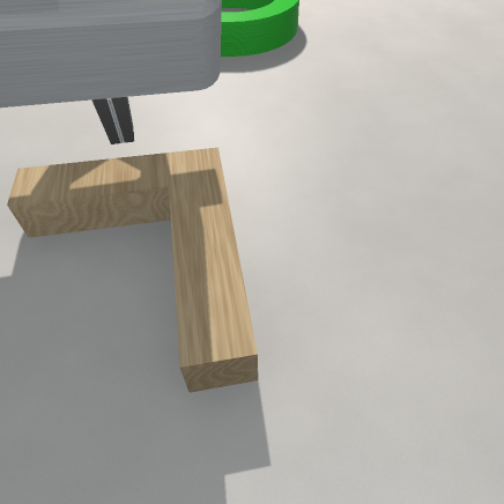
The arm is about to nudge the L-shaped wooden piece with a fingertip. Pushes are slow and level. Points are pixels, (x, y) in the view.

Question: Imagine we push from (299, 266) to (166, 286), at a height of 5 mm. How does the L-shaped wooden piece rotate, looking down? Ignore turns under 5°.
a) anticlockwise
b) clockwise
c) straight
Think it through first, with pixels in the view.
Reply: In the view, it goes mostly left.
The center of mass is at (162, 227). Projected to the push's height, it's at (165, 235).
The push's line passes below the center of mass.
Pushing left, below the center of mass, turns it clockwise.
Answer: b
